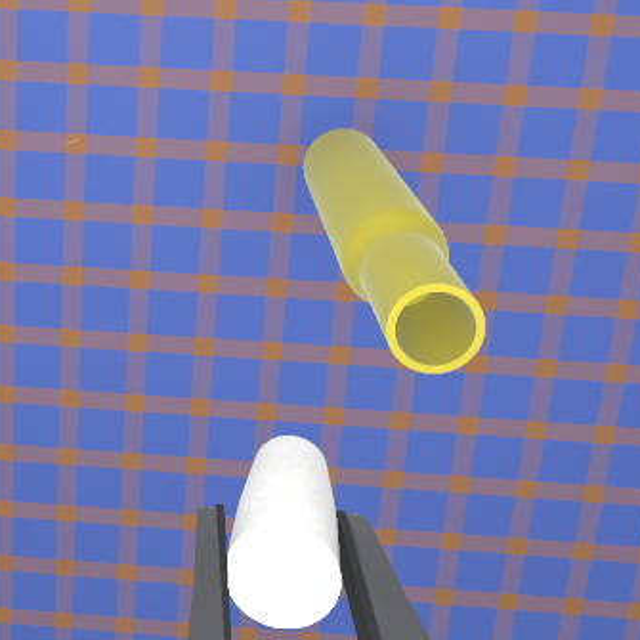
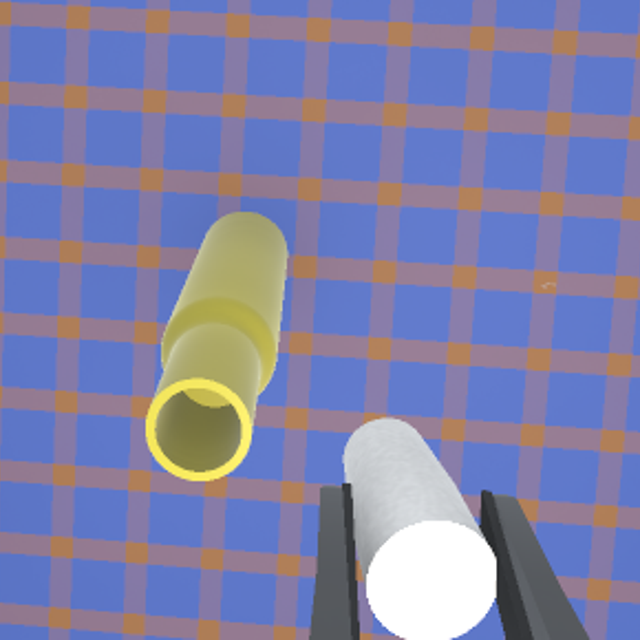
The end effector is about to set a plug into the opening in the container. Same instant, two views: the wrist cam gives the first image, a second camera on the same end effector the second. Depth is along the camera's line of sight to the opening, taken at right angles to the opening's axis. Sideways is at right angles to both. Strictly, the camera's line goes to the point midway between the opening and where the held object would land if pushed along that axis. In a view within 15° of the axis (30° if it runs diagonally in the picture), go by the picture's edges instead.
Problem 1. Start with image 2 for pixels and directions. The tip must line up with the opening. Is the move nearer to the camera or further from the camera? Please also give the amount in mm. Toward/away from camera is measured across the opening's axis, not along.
Further, 9.6 mm
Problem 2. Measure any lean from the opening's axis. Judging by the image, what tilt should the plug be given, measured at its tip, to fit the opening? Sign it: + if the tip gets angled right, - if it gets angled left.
7.5°
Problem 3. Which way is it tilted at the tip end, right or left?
left
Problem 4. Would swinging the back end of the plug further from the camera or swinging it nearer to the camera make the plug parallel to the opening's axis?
Nearer
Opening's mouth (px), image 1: x=435, y=329
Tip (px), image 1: x=290, y=469
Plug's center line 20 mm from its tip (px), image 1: x=283, y=560
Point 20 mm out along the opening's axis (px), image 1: x=472, y=393
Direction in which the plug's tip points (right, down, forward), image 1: [0.19, -0.19, 0.96]
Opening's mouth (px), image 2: x=198, y=430
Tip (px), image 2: x=384, y=457
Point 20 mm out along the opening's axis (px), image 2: x=180, y=499
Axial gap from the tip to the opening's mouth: 25.3 mm
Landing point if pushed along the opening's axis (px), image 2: x=373, y=375
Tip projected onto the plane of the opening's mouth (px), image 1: x=275, y=376
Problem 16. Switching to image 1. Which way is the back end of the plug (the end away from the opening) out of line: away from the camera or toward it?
Toward it
